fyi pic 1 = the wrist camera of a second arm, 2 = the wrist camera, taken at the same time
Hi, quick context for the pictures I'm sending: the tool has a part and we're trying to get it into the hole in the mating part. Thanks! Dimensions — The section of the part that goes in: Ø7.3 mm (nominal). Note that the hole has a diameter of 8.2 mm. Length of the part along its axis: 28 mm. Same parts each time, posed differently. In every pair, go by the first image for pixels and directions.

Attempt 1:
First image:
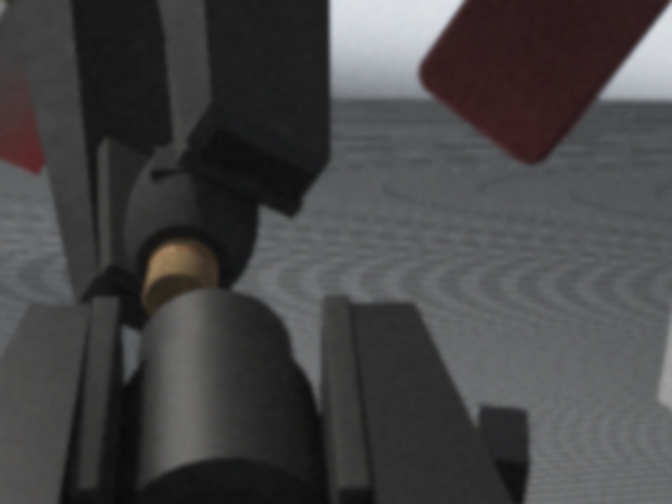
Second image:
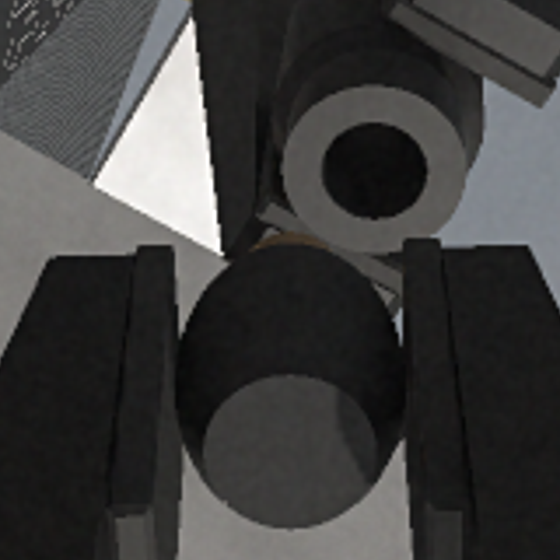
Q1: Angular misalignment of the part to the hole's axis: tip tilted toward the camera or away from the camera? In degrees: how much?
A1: away, 0.7°
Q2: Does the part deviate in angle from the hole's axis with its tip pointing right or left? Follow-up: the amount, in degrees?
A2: left, 6.0°
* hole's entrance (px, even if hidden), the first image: [215, 355]
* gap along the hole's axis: 17 mm

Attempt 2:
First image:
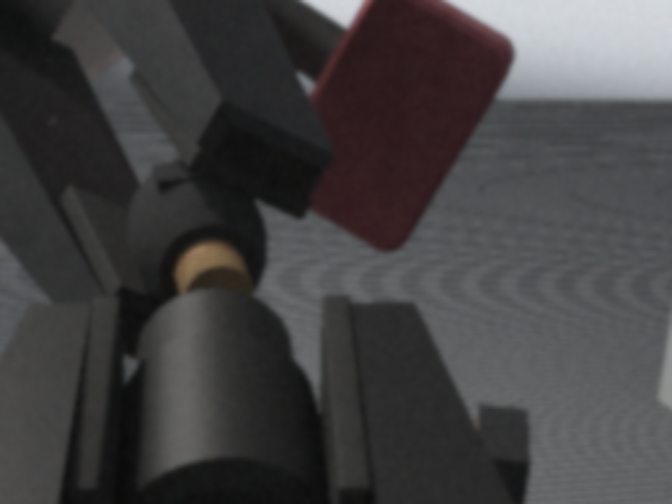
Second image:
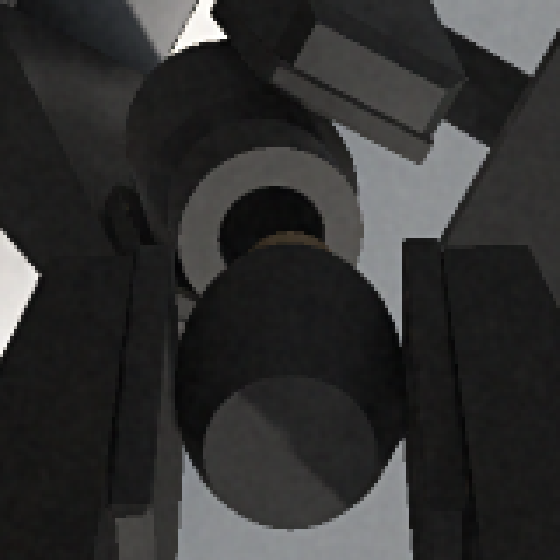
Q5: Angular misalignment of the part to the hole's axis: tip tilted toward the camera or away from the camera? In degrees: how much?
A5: toward, 7.4°
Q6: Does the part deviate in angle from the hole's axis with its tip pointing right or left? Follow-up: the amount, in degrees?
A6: right, 6.9°
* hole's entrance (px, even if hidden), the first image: [215, 355]
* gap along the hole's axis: 12 mm

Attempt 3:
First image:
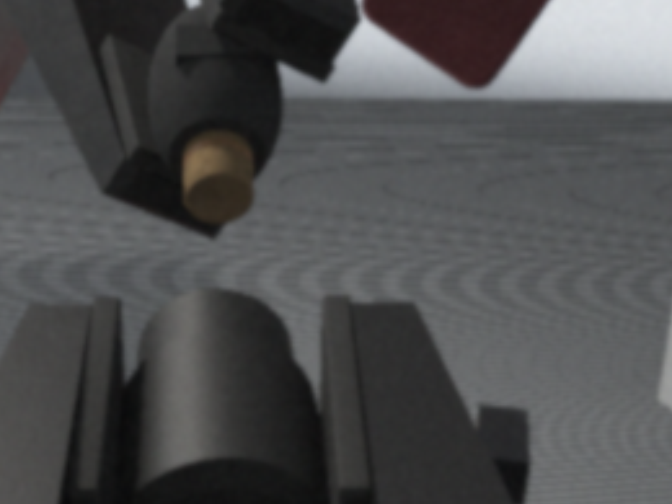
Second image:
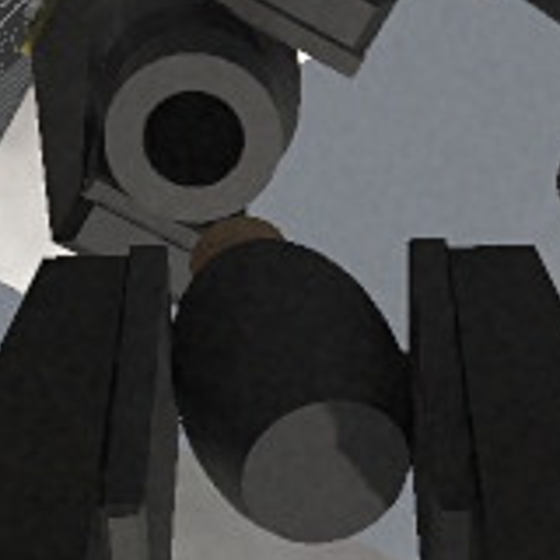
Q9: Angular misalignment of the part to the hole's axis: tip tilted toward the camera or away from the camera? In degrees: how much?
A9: away, 14.2°
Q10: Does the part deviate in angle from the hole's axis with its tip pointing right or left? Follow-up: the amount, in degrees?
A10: left, 0.9°
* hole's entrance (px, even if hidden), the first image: [215, 355]
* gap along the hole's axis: 23 mm

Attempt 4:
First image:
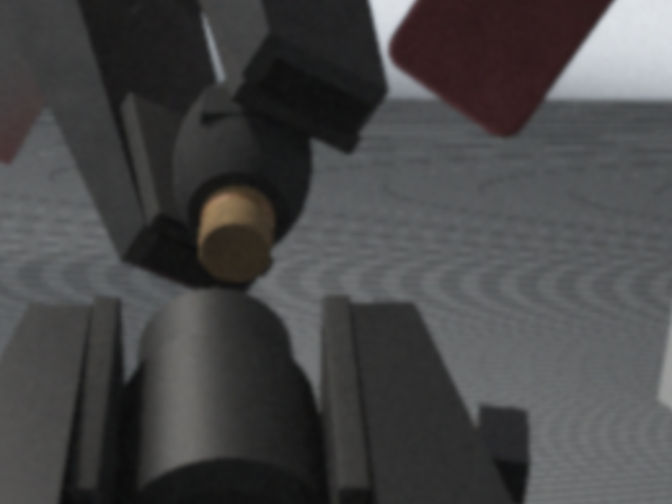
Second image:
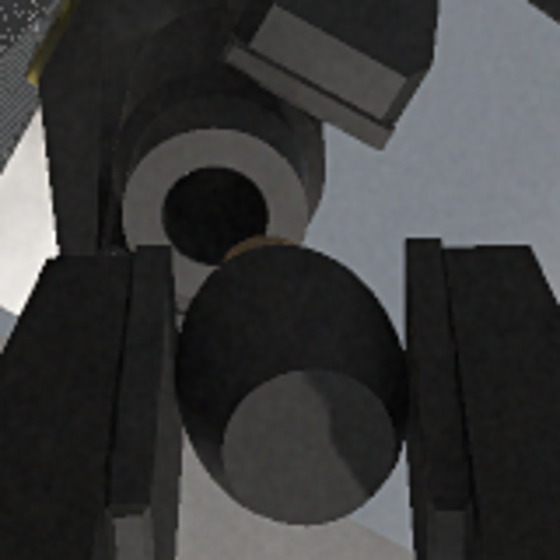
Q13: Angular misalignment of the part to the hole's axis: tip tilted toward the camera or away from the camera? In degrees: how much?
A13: away, 4.0°
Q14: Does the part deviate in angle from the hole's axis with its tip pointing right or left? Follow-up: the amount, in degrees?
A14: left, 5.3°
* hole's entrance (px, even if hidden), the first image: [215, 355]
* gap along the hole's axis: 13 mm

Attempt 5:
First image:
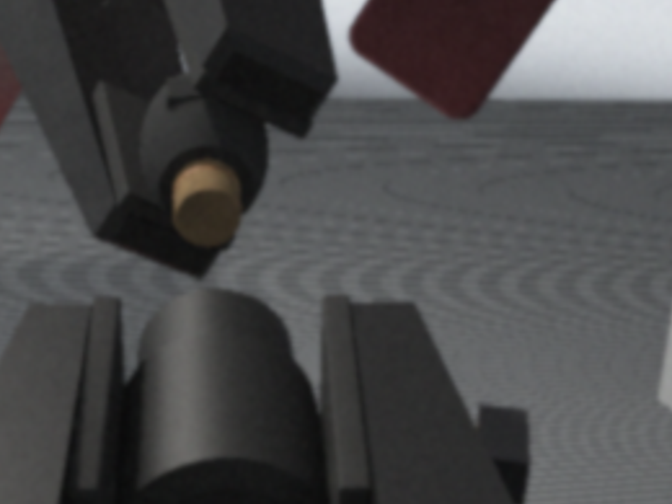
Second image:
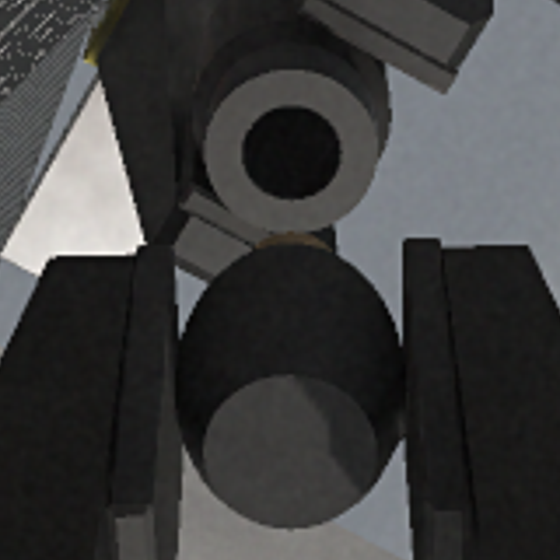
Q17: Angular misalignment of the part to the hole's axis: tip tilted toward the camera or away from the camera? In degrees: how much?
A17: 0.0°
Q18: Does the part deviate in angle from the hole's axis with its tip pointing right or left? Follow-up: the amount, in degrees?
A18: 0.0°
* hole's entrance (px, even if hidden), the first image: [215, 355]
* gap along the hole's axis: 27 mm

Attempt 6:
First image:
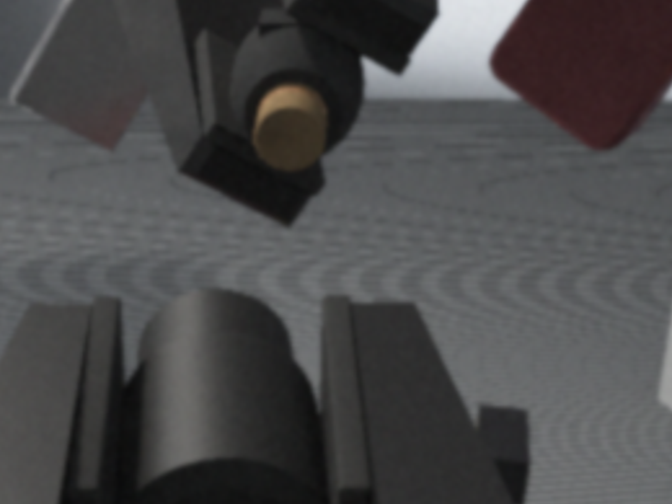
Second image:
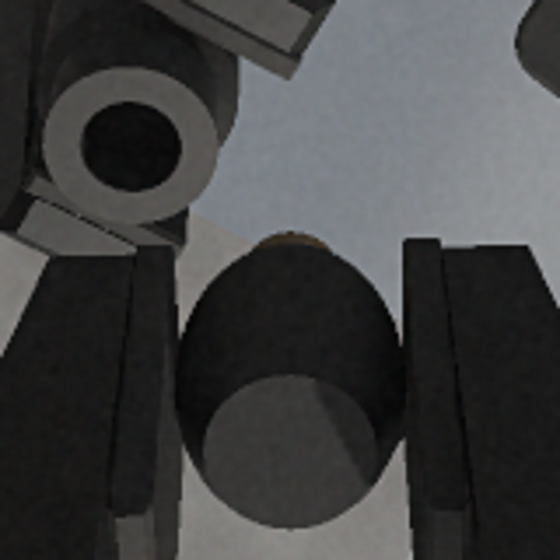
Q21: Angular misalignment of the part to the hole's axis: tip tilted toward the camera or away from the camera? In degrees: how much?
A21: toward, 5.1°
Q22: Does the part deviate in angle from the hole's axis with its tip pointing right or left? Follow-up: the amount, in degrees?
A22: left, 6.7°
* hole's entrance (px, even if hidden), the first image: [215, 355]
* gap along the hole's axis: 24 mm
